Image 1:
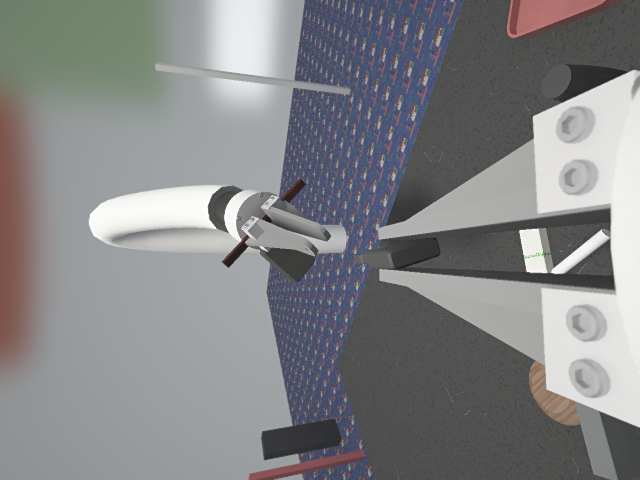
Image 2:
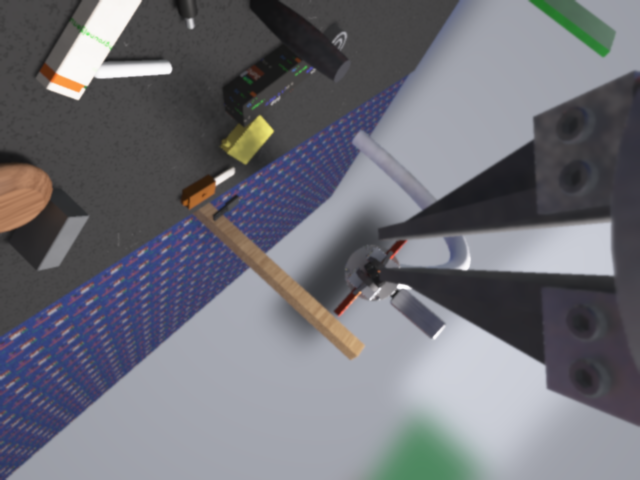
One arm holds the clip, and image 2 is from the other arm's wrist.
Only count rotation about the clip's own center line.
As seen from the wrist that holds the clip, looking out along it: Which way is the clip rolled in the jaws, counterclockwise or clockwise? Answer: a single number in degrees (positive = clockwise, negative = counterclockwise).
-14.9
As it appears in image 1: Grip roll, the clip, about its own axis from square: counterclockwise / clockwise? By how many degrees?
14.9° counterclockwise
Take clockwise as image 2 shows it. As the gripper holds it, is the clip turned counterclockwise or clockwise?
clockwise
